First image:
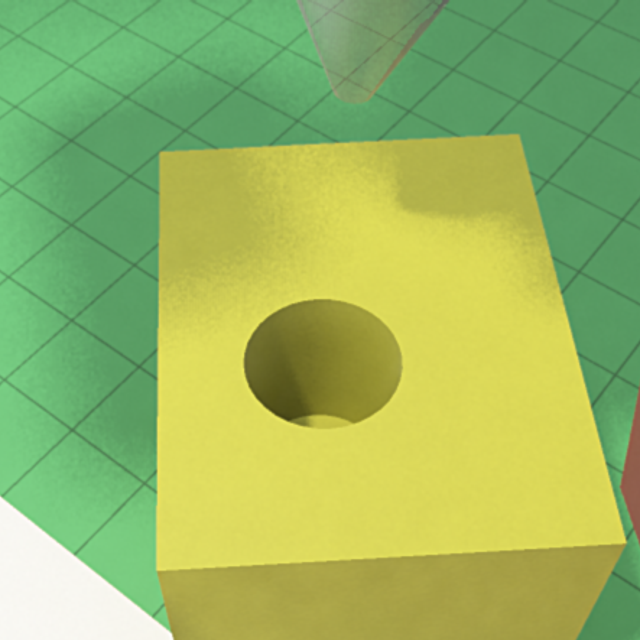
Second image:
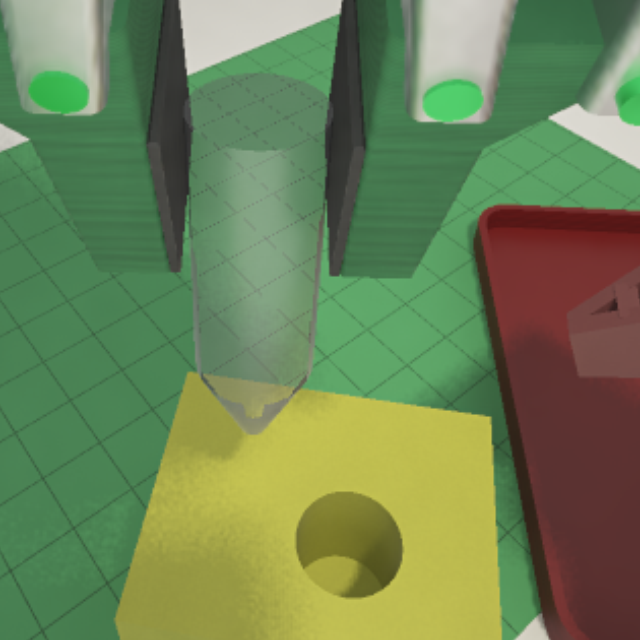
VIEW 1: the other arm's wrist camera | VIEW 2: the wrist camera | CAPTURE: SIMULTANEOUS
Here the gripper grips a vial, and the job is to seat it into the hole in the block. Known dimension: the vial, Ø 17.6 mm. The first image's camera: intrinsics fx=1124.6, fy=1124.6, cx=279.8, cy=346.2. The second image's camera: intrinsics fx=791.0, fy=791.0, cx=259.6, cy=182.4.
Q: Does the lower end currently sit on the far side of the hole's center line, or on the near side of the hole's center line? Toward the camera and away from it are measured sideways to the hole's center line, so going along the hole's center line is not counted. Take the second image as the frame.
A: far side
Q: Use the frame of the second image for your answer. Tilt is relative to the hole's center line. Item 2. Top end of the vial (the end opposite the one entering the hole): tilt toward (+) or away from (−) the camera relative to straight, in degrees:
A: -4.5°
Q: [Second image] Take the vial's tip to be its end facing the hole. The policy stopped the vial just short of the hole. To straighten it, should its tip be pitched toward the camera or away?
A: Its tip should be pitched away from the camera.
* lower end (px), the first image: (352, 89)
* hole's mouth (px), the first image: (322, 361)
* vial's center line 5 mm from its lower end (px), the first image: (358, 53)
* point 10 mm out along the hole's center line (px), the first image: (324, 309)
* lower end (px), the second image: (253, 423)
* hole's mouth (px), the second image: (348, 542)
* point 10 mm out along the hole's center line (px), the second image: (353, 514)
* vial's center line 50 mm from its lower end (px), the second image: (257, 170)
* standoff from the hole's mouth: 25.8 mm
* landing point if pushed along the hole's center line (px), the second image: (253, 502)
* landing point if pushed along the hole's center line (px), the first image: (344, 246)
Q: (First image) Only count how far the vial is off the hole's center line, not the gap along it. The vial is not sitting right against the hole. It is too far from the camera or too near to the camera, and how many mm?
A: Too far from the camera, by 18.1 mm.
